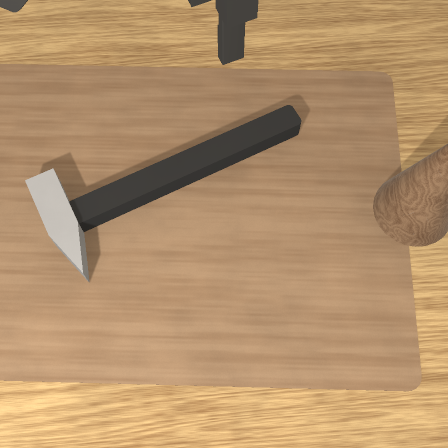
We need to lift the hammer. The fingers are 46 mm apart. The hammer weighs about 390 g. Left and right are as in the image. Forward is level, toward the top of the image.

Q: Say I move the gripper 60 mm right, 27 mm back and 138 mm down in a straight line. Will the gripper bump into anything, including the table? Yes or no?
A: Yes
